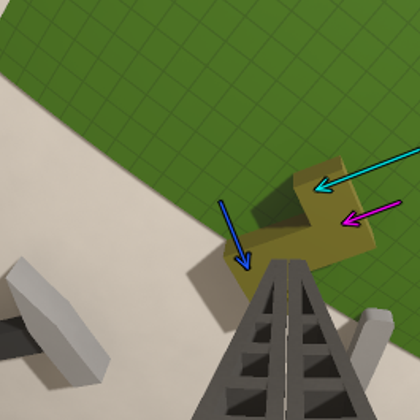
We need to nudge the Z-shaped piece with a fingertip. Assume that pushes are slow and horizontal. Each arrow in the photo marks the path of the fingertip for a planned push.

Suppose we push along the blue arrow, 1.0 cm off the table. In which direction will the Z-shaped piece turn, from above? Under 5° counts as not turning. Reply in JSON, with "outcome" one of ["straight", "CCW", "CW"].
{"outcome": "CCW"}
